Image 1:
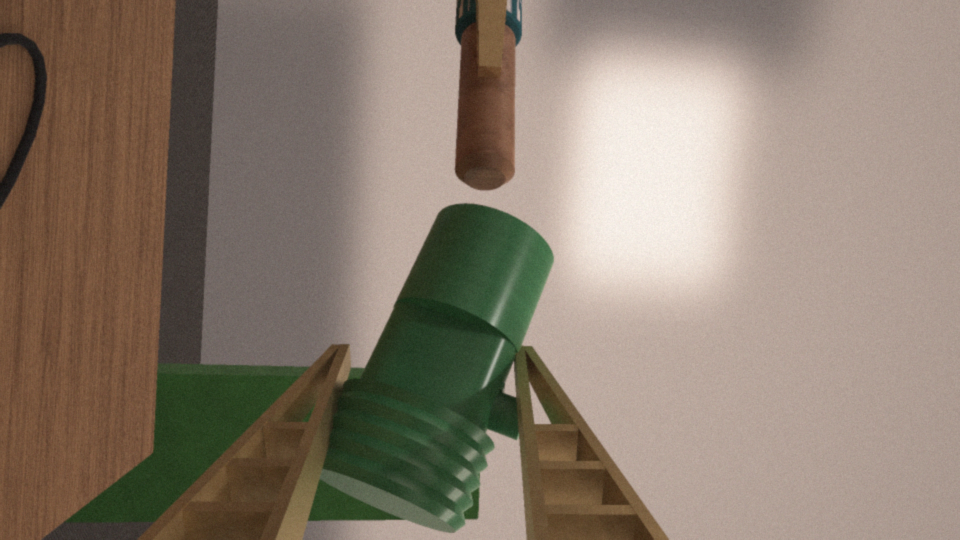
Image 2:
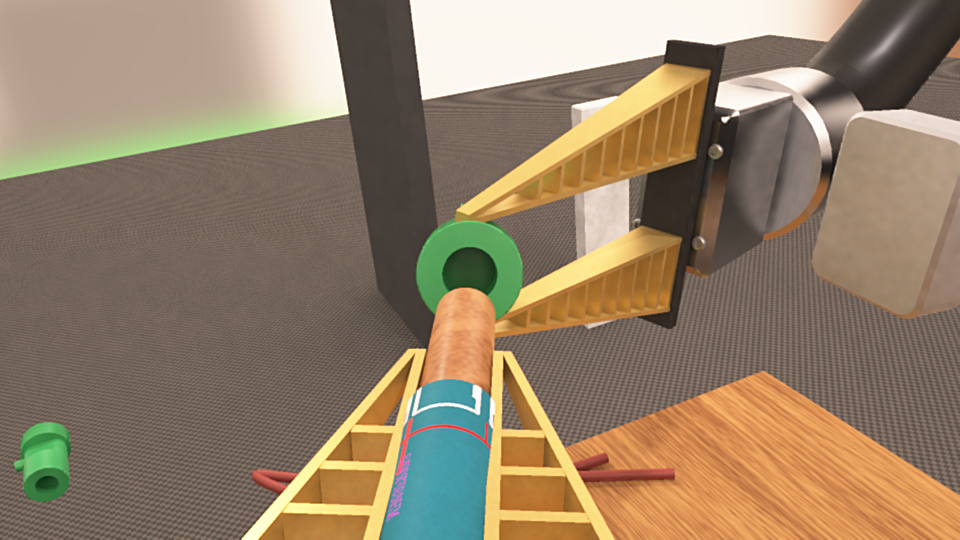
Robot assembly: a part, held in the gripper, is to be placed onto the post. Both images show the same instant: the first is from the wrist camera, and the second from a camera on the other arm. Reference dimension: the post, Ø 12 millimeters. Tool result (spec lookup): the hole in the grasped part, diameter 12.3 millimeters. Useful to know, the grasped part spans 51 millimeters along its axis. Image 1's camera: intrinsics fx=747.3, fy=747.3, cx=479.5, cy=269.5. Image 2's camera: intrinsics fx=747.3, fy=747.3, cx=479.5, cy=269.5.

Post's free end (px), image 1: (484, 178)
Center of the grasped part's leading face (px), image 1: (494, 240)
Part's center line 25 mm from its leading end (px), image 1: (444, 357)
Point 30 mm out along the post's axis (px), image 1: (480, 316)
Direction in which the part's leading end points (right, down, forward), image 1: [0.36, -0.83, 0.42]
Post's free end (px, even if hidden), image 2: (466, 310)
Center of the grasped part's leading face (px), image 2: (469, 274)
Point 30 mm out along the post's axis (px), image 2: (473, 257)
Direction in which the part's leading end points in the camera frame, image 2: [0.01, 0.05, -1.00]
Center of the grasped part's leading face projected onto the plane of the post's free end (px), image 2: (466, 301)
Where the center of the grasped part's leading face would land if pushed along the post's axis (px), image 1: (495, 179)
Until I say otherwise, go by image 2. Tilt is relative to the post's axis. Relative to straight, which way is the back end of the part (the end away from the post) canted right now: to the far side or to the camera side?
Far side
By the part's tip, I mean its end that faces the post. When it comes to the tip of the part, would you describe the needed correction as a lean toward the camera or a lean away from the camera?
Away
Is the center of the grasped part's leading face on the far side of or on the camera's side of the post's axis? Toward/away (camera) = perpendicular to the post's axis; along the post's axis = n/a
Camera's side
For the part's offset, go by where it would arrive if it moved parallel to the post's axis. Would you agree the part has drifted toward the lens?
Yes
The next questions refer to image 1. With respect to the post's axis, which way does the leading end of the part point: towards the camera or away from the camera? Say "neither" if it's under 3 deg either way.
neither
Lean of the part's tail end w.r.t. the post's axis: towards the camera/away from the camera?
Away
